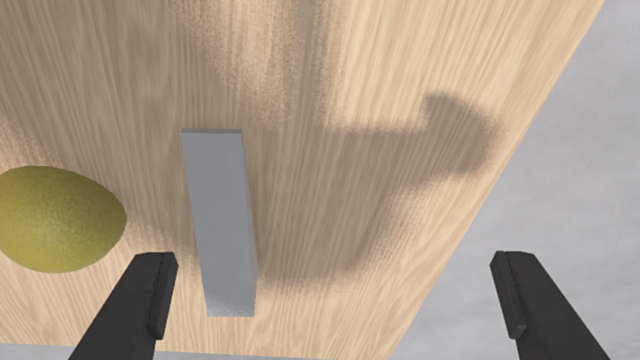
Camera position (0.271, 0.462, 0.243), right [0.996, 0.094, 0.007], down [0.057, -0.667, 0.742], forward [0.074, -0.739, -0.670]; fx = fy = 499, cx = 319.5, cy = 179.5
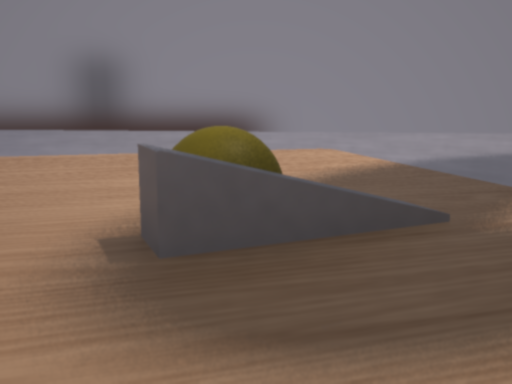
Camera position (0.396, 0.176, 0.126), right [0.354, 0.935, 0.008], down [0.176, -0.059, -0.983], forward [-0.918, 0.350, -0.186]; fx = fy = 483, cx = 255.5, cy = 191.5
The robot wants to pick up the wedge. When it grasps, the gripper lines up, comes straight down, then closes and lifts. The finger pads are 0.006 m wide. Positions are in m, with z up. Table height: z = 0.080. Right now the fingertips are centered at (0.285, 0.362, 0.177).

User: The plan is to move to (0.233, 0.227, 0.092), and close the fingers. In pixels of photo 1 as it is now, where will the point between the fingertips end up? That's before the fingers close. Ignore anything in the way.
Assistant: (207, 256)

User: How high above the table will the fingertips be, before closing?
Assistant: 0.012 m

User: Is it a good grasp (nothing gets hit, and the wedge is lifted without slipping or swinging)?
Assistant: Yes.
